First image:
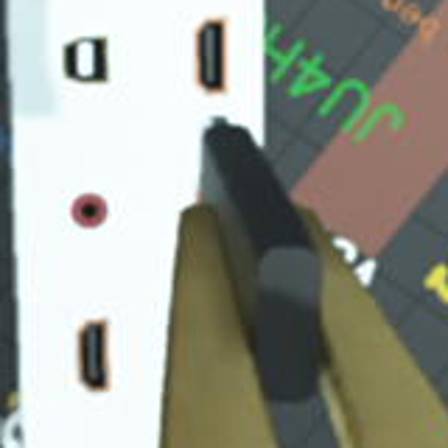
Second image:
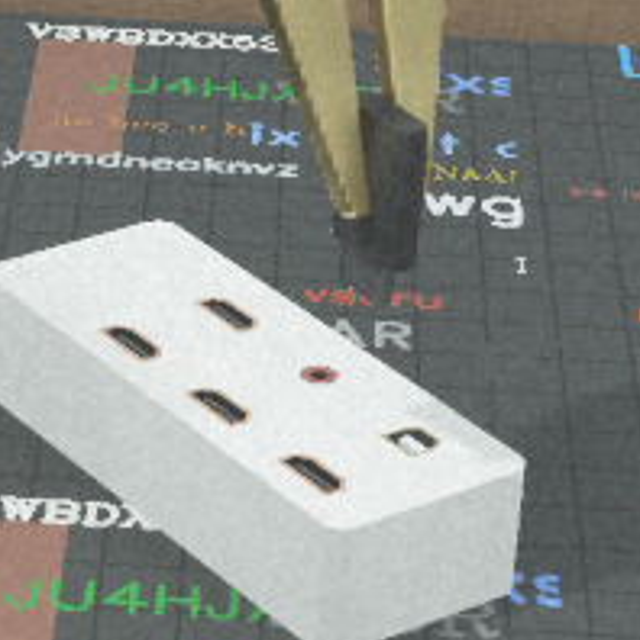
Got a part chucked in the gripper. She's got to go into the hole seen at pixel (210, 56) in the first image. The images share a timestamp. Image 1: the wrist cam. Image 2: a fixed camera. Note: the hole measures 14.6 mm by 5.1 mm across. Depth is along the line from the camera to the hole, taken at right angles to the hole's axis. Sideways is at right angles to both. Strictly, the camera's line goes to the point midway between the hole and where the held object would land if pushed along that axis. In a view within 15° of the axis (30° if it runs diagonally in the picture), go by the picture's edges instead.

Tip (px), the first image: x=210, y=156
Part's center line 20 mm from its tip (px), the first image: x=245, y=231
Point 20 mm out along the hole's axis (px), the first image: x=241, y=102
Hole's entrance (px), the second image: x=314, y=473
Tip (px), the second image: x=368, y=292
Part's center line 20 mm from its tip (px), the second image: x=378, y=199
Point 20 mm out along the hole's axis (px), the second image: x=320, y=385
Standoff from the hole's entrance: 37.7 mm
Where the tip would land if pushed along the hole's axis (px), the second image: x=355, y=459
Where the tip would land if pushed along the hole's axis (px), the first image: x=160, y=57
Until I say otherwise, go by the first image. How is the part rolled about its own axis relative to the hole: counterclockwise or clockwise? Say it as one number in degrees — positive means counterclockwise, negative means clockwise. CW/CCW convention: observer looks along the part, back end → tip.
-2
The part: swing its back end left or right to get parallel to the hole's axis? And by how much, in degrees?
Right, 1°
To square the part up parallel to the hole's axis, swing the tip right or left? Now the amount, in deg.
Left, 1°
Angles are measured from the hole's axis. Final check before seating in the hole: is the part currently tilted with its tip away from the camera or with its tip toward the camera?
It is tilted with its tip 2° away from the camera.
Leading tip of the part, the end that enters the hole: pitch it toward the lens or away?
Toward the lens
